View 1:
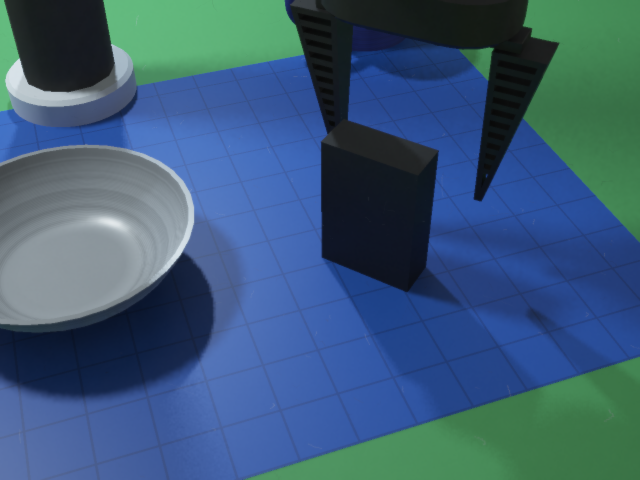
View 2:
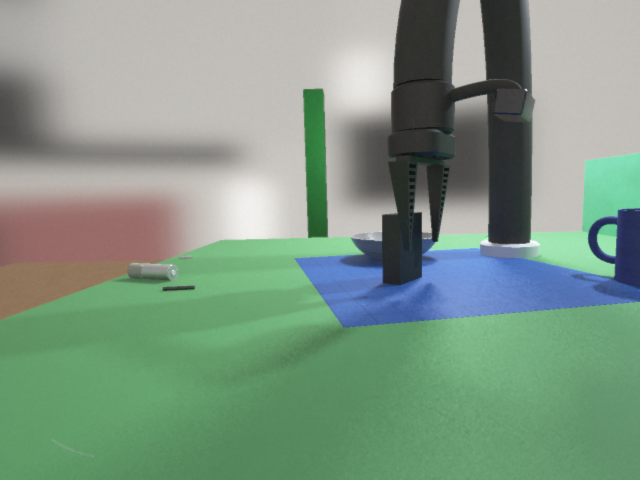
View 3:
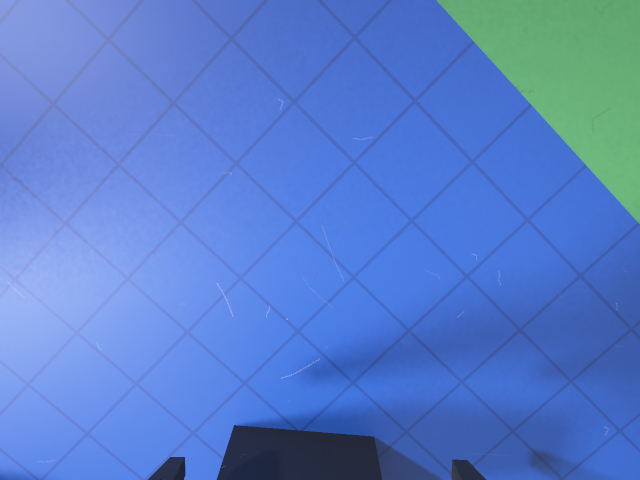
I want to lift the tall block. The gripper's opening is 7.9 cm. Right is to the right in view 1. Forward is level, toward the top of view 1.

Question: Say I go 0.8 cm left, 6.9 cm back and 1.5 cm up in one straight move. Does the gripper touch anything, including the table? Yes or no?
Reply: Yes
